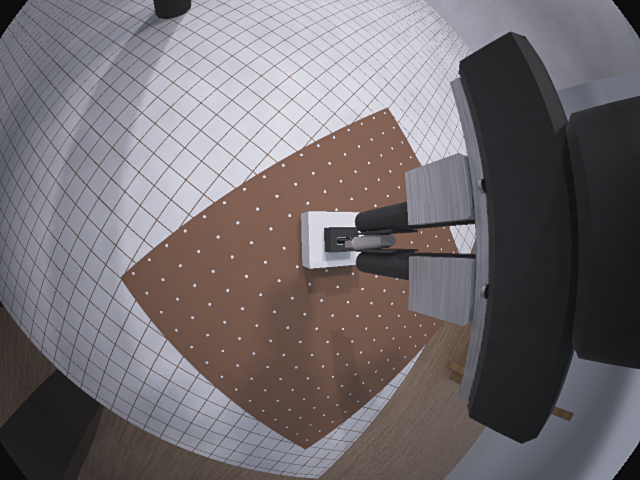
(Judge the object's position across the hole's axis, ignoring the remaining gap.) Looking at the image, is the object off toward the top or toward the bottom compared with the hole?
It's off toward the bottom of the image.
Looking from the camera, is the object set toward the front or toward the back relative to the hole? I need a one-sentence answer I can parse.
It is set toward the front.
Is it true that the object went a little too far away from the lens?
No
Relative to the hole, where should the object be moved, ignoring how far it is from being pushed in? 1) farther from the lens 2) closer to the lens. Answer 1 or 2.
1
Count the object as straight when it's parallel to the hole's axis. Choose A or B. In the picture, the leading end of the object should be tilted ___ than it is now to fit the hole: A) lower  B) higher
B
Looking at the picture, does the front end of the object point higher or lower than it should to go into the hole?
lower
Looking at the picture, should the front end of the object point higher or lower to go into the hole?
higher
